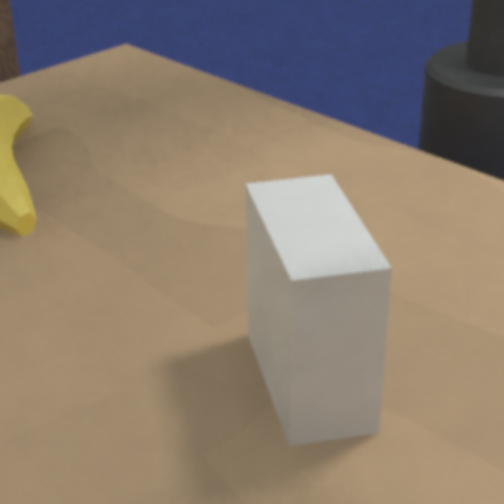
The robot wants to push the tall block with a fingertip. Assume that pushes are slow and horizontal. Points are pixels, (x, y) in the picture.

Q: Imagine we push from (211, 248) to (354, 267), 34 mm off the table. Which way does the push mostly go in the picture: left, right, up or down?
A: right

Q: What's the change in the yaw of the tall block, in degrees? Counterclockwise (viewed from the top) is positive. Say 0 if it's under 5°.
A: -57
